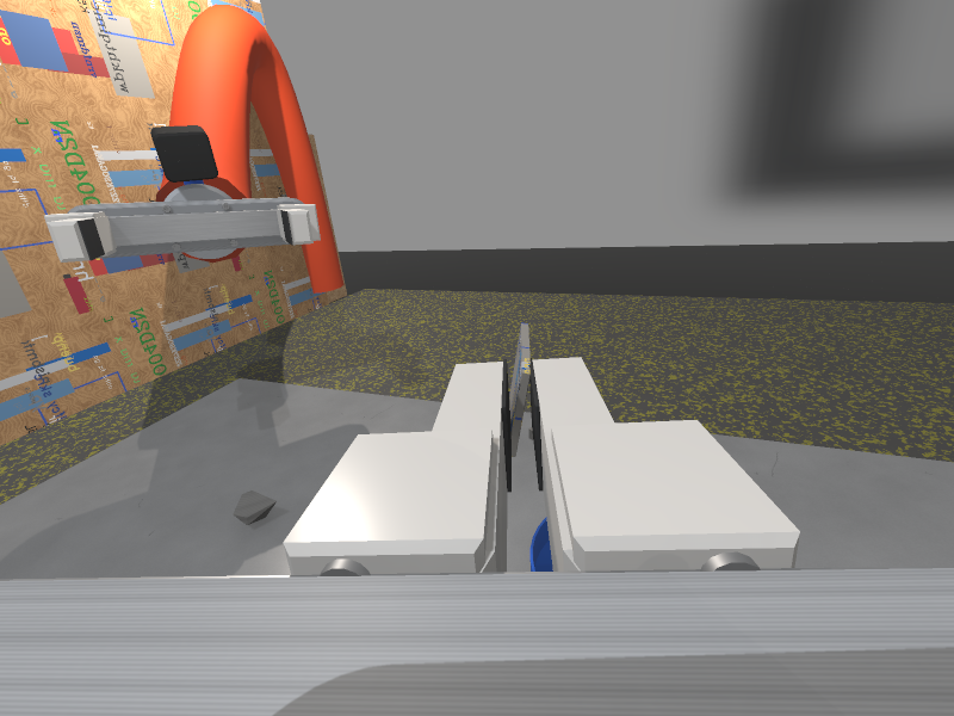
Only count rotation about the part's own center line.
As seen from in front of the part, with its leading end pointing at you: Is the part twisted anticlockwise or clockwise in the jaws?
anticlockwise
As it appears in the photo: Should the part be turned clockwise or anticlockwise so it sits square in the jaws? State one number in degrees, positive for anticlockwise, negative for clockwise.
11
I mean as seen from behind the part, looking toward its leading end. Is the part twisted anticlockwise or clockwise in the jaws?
clockwise
